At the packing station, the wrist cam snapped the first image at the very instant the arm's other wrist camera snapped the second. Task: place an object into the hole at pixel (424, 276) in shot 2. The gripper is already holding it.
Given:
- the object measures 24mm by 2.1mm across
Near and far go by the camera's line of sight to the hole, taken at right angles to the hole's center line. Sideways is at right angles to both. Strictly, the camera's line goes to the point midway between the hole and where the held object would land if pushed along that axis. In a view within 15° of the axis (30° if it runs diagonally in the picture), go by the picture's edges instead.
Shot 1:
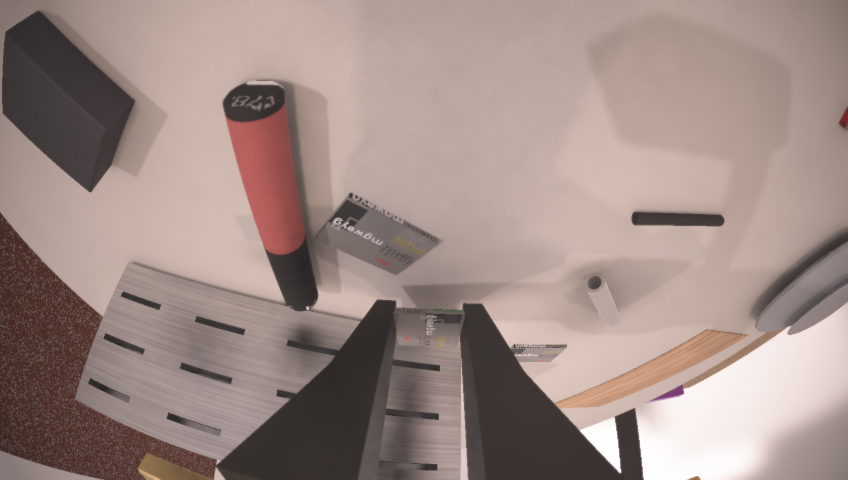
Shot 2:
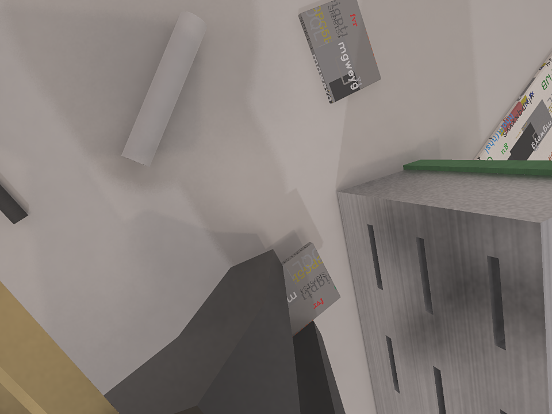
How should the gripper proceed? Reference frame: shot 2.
Swing the object's rear end 14 degrees up in the image and 7 degrees closer to the camera, pivoting on its leading end. Shift the object 14.2 mm down in the image and 22.8 mm closer to the camera. Then guide it straight in.
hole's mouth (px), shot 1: (411, 414)
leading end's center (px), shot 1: (427, 344)
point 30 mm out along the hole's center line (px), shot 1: (432, 401)
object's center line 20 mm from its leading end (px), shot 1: (428, 325)
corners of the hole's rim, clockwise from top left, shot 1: (382, 407), (438, 413), (438, 420), (382, 414)
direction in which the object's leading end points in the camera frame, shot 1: [-0.02, 0.61, 0.79]
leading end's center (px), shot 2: (325, 269)
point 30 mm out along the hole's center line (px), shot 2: (342, 315)
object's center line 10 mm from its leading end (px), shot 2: (303, 287)
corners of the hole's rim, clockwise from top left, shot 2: (415, 236), (423, 238), (433, 314), (425, 311)
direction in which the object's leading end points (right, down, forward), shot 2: [0.79, -0.54, 0.30]
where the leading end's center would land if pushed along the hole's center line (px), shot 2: (368, 252)
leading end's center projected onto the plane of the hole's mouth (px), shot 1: (416, 357)
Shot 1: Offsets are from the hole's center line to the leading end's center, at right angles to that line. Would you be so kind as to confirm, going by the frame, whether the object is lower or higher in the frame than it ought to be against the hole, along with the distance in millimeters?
Higher, 26.8 mm
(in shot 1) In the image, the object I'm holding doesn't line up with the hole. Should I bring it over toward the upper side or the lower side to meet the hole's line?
lower
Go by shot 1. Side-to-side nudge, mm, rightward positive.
-1.9 mm
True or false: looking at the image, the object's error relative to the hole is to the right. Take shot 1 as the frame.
True
